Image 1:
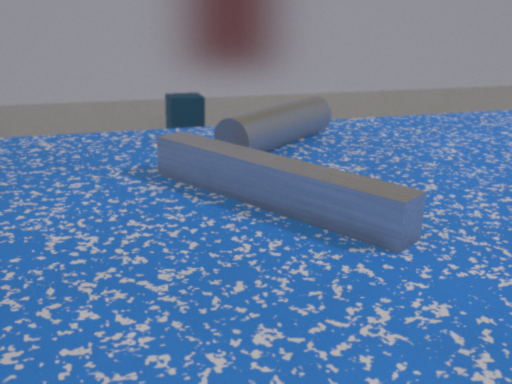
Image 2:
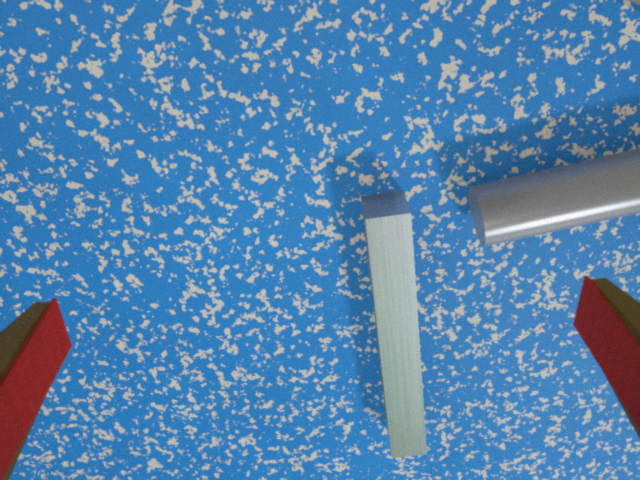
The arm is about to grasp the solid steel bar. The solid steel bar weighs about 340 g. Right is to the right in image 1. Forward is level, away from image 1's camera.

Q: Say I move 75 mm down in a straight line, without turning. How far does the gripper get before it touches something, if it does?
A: All the way
